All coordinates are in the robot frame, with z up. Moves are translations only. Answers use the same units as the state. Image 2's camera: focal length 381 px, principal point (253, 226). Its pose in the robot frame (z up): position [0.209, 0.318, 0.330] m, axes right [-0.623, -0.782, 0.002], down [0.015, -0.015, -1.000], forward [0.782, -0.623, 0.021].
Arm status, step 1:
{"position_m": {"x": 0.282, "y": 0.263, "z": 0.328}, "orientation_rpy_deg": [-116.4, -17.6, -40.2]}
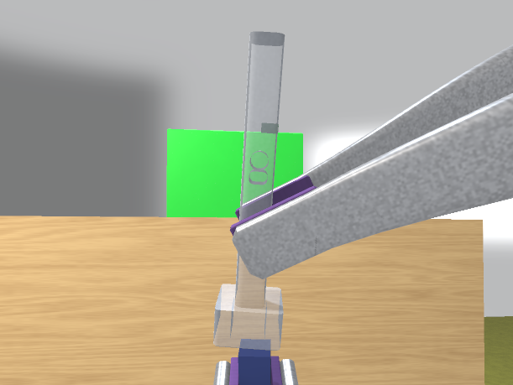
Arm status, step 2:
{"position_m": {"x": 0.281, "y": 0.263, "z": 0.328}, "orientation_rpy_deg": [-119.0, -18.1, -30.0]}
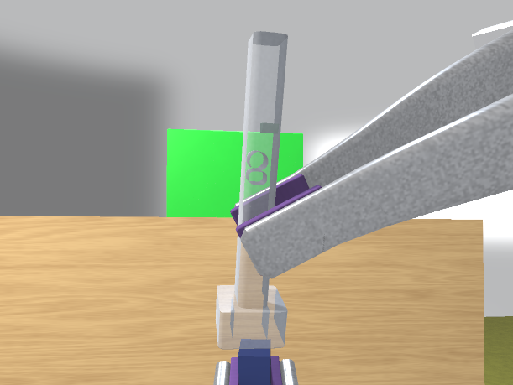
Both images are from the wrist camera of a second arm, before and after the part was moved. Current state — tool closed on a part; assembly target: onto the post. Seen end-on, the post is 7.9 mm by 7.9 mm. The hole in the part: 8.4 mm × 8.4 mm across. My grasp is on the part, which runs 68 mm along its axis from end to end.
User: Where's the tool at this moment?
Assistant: {"x": 0.281, "y": 0.263, "z": 0.328}
